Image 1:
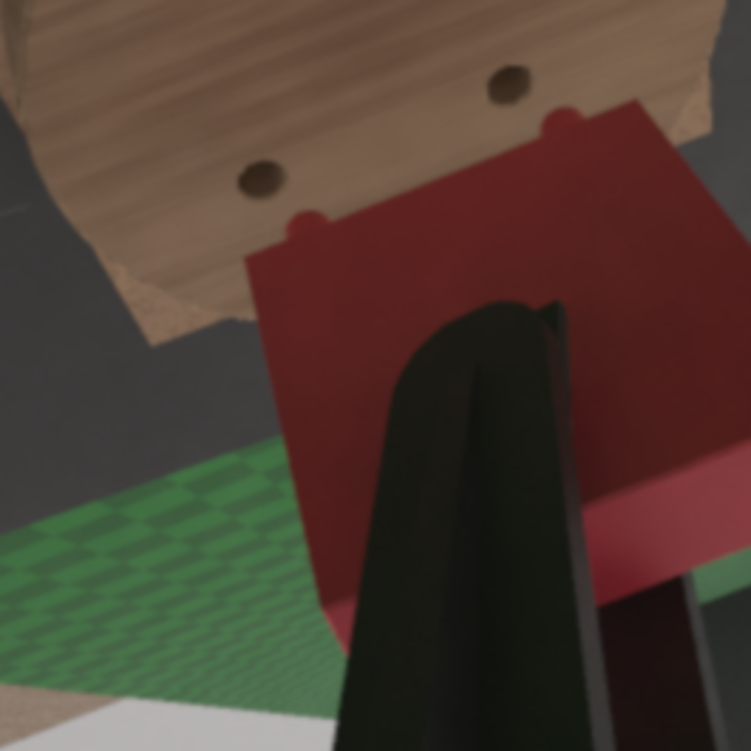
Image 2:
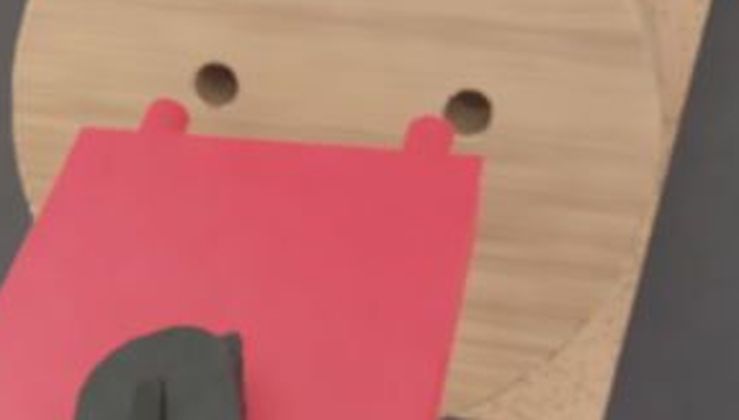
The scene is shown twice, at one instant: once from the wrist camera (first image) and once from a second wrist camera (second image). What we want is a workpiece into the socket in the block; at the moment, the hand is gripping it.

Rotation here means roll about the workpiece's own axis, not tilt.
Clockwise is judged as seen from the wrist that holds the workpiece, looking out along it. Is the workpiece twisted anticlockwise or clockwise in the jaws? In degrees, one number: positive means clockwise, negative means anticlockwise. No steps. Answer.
16.2
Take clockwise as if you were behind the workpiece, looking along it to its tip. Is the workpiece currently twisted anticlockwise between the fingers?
no
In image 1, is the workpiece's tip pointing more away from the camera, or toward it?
away
